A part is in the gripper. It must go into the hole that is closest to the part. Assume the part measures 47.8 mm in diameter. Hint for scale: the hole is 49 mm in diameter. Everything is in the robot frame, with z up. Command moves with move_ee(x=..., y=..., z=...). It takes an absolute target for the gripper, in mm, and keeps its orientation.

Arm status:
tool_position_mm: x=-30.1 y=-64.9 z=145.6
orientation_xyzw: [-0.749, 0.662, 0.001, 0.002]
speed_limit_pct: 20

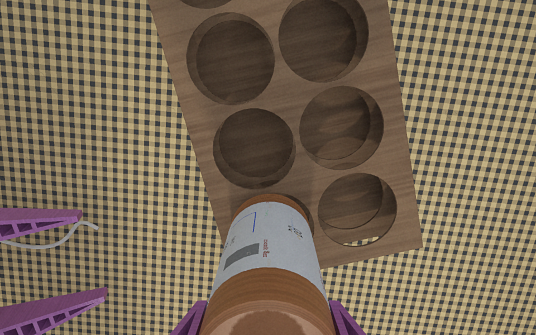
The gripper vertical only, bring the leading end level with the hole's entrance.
move_ee(x=-30.1, y=-64.9, z=141.9)
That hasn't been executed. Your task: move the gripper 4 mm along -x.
move_ee(x=-34.1, y=-64.9, z=145.6)
